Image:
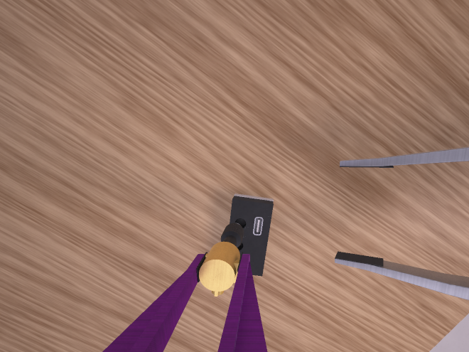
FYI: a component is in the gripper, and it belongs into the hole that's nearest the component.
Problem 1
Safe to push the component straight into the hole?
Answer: No. Shift the component 2.8 mm to the right and 1.9 mm away from the viewer. Then push it straight in.
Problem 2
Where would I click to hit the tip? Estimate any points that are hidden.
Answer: x=235, y=228
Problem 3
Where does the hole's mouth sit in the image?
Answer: x=240, y=223
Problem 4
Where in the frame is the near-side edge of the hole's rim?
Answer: x=242, y=218
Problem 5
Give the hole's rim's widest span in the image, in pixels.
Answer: 11
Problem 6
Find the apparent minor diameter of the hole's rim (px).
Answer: 10
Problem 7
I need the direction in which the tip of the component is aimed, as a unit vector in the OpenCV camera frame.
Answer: [0.00, -0.26, 0.96]
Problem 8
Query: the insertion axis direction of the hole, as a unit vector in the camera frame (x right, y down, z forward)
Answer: [-0.02, -0.25, 0.97]
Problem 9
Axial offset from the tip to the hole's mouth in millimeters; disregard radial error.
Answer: Hard to tell at this size: roughly 3 to 29 mm. A closer look would settle it.
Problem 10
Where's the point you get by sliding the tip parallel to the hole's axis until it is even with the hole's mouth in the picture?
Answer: x=238, y=221
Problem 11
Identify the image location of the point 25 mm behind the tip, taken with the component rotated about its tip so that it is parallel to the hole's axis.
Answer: x=232, y=238
